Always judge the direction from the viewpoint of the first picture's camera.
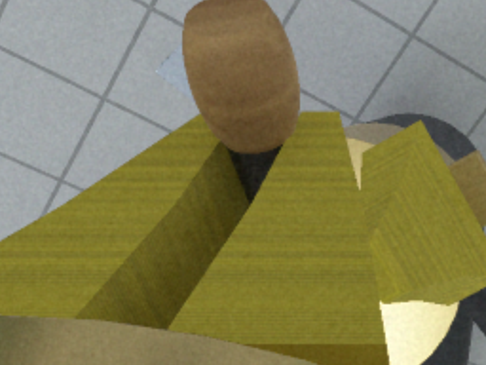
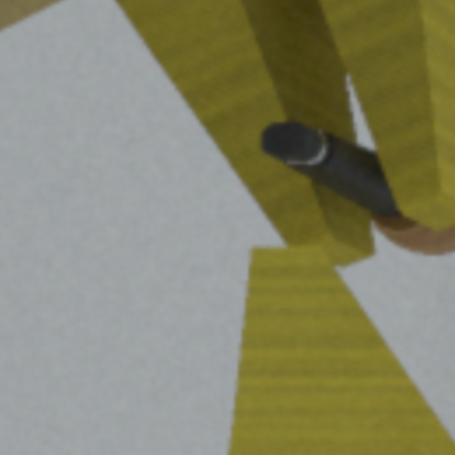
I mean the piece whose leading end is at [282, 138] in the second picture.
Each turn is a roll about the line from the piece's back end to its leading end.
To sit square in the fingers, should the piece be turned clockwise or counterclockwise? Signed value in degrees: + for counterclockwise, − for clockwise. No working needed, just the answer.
-18
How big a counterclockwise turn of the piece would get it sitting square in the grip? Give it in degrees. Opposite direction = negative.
-18
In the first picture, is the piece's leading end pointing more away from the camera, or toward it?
away
